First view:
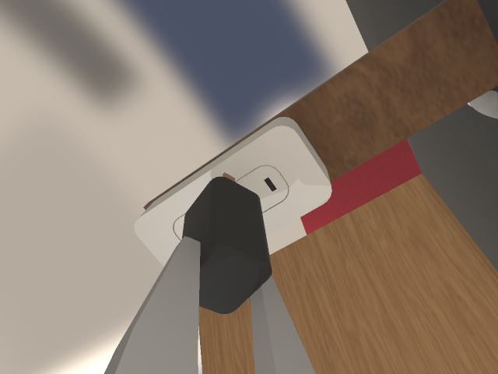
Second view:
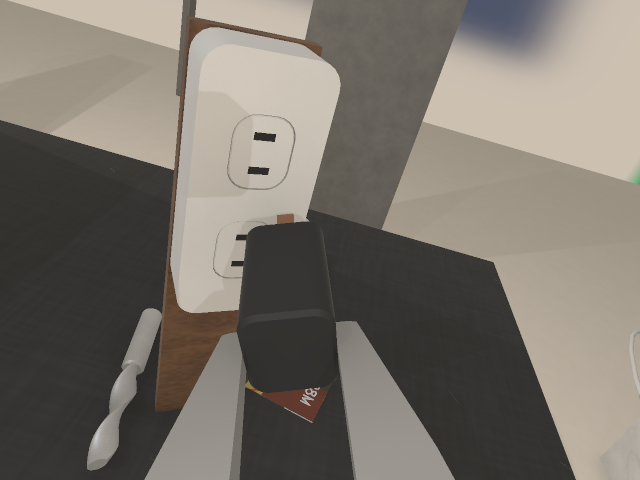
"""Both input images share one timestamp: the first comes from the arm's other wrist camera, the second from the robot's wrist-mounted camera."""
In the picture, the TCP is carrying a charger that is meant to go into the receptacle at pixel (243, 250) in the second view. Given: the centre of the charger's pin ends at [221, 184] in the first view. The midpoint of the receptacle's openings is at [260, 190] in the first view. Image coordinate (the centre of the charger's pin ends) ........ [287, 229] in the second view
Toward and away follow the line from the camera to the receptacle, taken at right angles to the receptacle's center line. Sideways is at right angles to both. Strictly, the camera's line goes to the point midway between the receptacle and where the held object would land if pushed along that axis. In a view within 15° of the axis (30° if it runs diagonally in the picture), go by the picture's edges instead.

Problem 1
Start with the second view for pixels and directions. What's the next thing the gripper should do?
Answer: Tilt the charger's tail end 15 degrees right and 8 degrees farther from the camera, pivoting on its tip. Turn it 18 degrees clockwise, as seen from its tail end. Move the charger 19.0 mm left and 3.9 mm farther from the camera. Then push it straight in.
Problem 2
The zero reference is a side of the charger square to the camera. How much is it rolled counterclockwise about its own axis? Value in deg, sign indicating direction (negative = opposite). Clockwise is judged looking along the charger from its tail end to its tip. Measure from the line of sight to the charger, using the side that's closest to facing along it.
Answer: 5
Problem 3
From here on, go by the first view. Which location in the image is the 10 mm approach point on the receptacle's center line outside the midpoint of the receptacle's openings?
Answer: [258, 198]
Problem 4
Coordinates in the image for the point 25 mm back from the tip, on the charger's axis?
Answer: [222, 216]
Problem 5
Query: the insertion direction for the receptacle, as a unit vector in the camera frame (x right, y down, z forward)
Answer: [0.12, -0.37, 0.92]
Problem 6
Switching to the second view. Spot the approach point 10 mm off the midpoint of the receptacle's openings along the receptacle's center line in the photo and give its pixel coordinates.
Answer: [249, 266]
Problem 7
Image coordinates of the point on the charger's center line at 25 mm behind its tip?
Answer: [288, 269]
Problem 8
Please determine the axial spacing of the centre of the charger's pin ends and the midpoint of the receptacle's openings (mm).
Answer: 4.3
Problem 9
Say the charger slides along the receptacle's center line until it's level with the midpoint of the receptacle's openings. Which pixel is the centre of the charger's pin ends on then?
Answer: [283, 223]
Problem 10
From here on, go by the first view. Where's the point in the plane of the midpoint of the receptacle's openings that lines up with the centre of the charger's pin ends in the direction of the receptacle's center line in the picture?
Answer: [223, 181]
